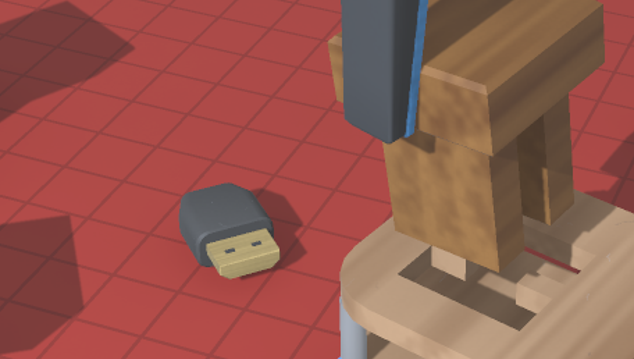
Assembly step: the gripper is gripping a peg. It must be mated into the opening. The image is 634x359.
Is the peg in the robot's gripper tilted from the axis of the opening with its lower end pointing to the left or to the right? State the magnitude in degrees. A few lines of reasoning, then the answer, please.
Lower end at [485, 220]
30 mm back along its center line: [472, 84]
If it were straight, that would be at [492, 83]
The difference has a component of 19.7 px to the left
At about 5.71 px/mm, that's 19.7 / 5.71 = 3.5 mm
Its upper end leans asin(3.5 / 30) = 7° that way, so its lower end points to the right
So: 7° right
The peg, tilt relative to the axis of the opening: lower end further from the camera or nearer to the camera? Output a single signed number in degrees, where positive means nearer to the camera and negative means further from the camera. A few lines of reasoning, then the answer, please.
If it were straight, the peg would be seen about 53° from end-on
It's seen about 53° from end-on
Its upper end leans 53 - 53 = 0°
So: 0
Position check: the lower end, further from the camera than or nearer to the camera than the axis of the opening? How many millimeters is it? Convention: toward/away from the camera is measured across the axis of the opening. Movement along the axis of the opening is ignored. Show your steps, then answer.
Lower end at [485, 220], opening at [498, 264]
Gap along the axis ≈ 8.9 mm
Pushed straight in, it lands at [483, 258]
Its miss has a component of 5.9 px further from the camera
Scale that way ≈ 3.27 px/mm
Offset = 5.9 / 3.27 = 1.8 mm
So: 1.8 mm further
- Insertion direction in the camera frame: [-0.06, 0.80, 0.60]
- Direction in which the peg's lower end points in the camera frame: [0.06, 0.79, 0.61]
